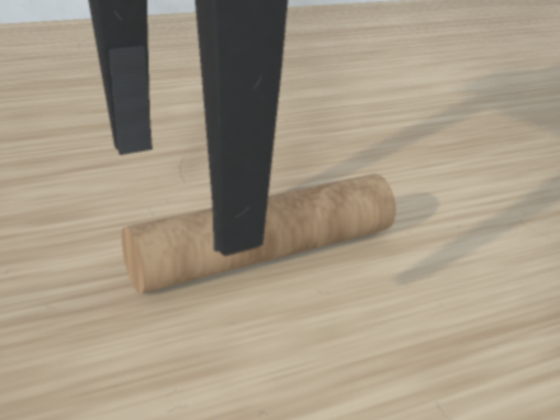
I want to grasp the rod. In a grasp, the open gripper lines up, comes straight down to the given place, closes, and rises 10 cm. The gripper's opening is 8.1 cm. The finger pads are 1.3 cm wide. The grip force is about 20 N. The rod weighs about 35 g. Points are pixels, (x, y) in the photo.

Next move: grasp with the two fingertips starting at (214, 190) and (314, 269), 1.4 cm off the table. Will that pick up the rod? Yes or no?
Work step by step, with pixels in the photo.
Way in: clear.
The fingers overlap it by 1.2 cm from their tips.
Width at the pads: 2.5 cm
Once gripped, the pads press on it about 5° from head-on.
Weight: about 35 g
Center of mass: (266, 228), 0.2 cm horizontally from the middle of where it's gripped
The pads can hold that.
Answer: Yes
